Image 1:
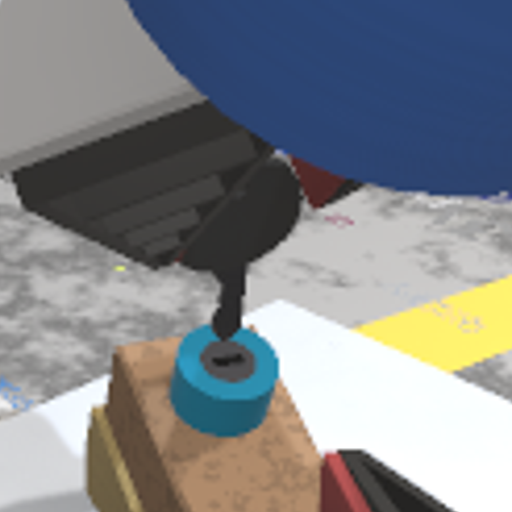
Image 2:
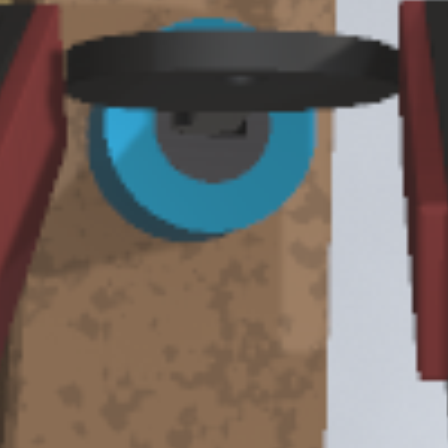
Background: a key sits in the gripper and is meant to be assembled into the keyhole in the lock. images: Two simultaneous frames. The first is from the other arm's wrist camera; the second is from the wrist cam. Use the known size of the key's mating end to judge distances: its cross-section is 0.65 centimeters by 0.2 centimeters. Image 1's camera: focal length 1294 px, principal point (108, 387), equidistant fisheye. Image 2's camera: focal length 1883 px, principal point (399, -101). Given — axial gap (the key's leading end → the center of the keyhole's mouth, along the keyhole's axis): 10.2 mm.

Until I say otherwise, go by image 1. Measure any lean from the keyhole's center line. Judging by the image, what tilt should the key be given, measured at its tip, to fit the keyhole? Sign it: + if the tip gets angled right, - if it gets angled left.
-6°
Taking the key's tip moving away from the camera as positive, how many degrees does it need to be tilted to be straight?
-6°
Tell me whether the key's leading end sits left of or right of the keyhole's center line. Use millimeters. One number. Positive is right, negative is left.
-2
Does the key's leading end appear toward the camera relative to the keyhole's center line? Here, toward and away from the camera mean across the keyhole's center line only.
Yes
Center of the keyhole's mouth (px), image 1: (228, 360)
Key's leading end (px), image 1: (224, 336)
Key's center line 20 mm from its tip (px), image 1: (229, 271)
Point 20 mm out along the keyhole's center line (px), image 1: (245, 294)
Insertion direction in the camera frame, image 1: [-0.11, 0.66, 0.74]
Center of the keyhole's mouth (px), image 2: (212, 123)
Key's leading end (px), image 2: (199, 124)
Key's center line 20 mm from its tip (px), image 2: (216, 98)
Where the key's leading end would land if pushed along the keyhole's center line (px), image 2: (178, 138)
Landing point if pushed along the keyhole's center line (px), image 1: (216, 369)
